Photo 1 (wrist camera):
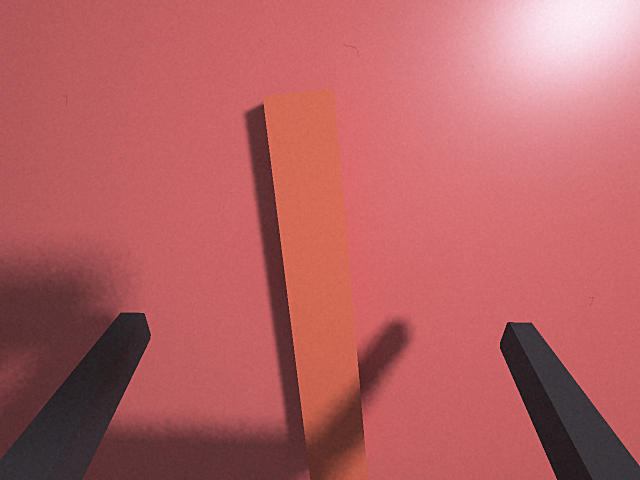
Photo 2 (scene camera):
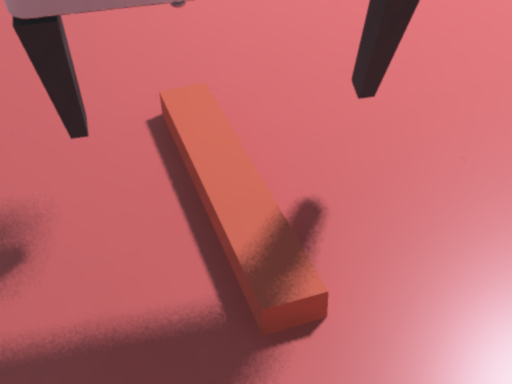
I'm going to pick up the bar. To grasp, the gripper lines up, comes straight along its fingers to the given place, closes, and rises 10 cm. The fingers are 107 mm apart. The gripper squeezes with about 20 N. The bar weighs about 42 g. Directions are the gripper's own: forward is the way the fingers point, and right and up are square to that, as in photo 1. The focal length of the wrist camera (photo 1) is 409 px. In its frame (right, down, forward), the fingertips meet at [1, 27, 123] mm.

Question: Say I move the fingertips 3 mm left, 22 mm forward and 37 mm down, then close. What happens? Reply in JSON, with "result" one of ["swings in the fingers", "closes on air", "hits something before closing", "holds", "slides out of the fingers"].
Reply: {"result": "holds"}

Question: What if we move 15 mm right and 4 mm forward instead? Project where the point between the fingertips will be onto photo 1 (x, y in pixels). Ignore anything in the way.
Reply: [374, 320]

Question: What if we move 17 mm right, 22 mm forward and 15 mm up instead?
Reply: [378, 248]

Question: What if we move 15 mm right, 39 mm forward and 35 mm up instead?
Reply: [372, 167]

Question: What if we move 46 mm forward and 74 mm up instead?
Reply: [330, 36]
